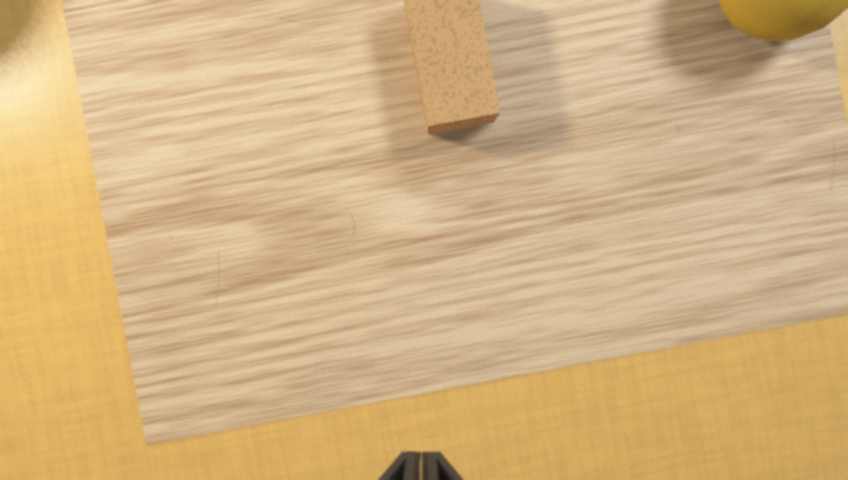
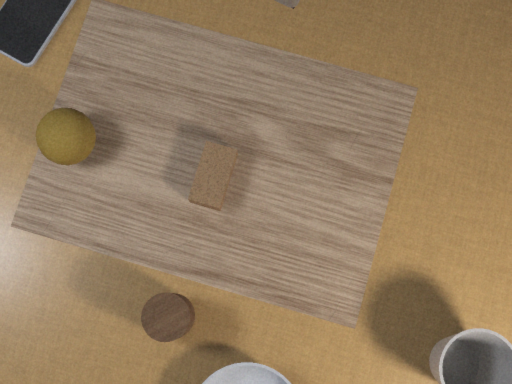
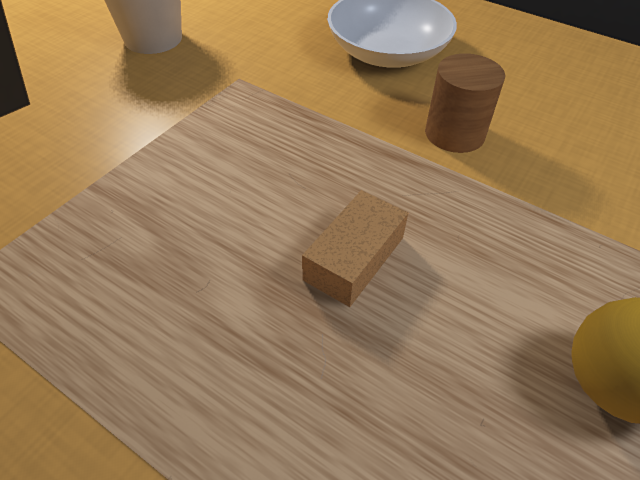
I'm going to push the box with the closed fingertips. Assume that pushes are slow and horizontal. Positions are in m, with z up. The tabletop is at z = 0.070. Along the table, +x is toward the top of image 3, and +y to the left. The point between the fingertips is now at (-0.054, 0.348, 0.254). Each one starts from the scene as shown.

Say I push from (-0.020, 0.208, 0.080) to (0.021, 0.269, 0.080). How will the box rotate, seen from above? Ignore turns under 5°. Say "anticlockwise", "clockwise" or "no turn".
clockwise

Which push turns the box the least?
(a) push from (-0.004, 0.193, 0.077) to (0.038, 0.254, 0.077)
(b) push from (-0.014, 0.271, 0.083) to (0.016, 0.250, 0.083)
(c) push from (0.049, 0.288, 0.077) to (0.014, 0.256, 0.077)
(b)

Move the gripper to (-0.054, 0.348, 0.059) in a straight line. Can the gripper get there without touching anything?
No

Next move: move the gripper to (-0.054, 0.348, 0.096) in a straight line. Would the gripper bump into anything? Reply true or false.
false

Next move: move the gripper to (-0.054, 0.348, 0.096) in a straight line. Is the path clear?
Yes

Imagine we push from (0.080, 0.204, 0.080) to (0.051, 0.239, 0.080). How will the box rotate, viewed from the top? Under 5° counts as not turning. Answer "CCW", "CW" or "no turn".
CCW
